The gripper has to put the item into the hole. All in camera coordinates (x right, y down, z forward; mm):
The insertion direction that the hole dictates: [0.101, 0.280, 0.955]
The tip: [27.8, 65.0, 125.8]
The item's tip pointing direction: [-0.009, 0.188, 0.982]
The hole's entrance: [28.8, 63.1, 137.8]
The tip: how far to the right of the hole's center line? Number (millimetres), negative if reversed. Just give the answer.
0
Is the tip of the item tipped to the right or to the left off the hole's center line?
left
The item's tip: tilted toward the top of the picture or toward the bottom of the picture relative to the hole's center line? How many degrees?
up, 5°
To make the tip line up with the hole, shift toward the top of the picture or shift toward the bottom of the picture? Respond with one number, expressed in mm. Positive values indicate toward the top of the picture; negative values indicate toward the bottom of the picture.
5
